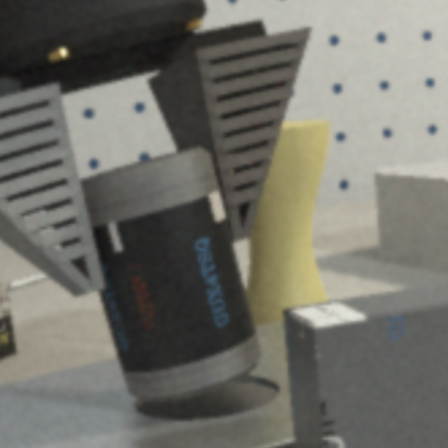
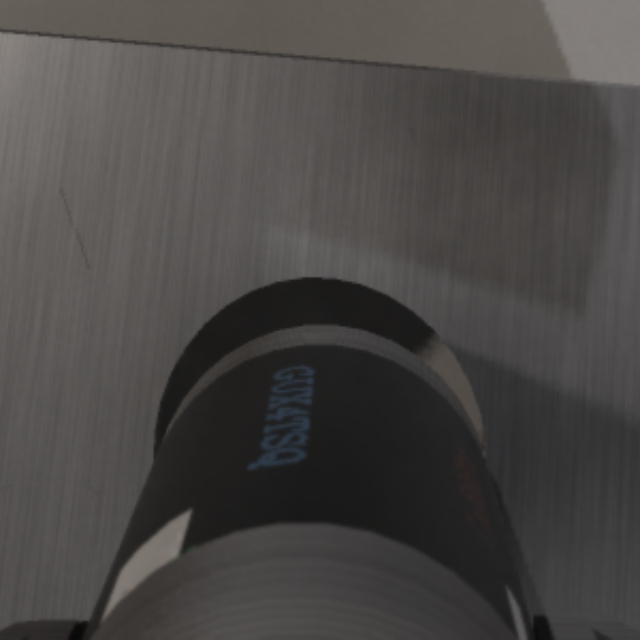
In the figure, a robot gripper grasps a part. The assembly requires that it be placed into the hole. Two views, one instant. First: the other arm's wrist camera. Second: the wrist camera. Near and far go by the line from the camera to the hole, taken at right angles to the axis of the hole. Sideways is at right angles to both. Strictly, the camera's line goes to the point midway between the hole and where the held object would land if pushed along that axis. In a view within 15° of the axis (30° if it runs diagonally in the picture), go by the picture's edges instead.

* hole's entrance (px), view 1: [207, 396]
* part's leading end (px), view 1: [197, 379]
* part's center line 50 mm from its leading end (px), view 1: [142, 181]
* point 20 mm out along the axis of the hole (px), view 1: [198, 316]
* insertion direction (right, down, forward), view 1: [0.06, 0.93, 0.35]
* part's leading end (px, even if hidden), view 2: [322, 489]
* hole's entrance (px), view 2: [317, 454]
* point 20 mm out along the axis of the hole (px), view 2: [283, 522]
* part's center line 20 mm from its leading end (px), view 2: [315, 597]
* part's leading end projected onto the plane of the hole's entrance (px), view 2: [327, 476]
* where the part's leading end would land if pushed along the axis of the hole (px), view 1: [198, 395]

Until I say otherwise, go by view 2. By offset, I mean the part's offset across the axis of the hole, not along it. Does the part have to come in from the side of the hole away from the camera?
Yes

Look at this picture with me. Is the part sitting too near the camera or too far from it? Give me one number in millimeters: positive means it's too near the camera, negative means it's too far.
-1 mm

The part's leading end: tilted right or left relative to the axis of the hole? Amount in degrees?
left, 9°

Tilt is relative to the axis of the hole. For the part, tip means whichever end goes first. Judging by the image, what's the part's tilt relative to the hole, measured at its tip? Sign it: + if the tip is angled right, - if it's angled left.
-9°

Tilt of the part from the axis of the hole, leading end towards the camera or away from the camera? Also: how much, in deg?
towards, 3°

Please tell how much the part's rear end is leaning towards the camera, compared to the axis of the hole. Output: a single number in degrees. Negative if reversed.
-3

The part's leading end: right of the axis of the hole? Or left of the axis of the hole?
right

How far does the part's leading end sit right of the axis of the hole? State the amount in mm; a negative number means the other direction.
2

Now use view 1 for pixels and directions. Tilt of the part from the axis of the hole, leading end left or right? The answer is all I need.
right
